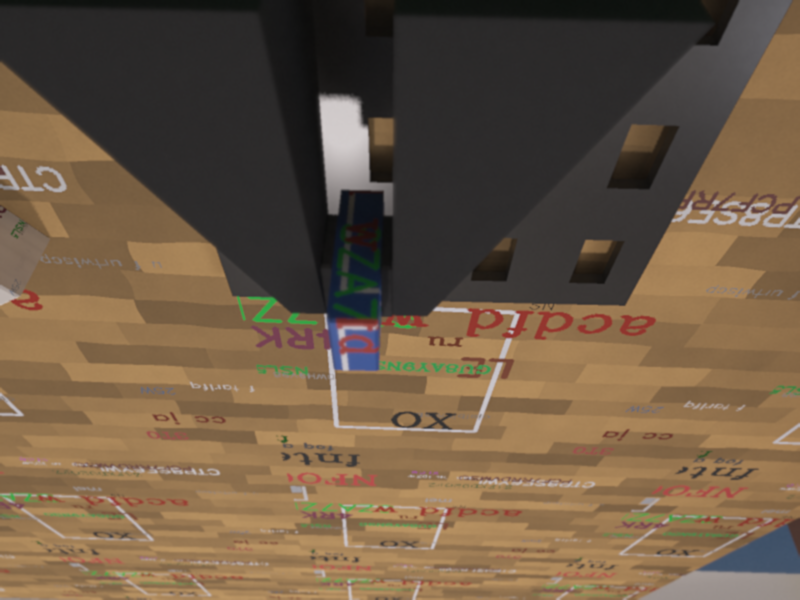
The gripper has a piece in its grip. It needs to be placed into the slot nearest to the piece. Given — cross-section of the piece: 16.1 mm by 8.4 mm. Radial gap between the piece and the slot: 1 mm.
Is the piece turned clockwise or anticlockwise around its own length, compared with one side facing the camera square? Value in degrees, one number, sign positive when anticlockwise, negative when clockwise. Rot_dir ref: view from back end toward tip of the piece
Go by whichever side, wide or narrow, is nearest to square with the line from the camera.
5
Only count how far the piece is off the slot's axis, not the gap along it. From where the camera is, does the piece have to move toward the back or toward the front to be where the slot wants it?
front
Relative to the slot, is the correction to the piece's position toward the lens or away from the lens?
Toward the lens
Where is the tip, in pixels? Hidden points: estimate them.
(364, 217)
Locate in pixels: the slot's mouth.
(391, 152)
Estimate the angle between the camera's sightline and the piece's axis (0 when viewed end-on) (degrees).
45 degrees
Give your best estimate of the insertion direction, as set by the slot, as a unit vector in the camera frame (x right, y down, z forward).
[0.02, -0.80, 0.61]
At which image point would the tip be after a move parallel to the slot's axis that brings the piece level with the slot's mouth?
(368, 153)
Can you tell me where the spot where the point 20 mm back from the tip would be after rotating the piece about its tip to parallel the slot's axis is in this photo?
(358, 294)
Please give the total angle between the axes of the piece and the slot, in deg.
0 degrees
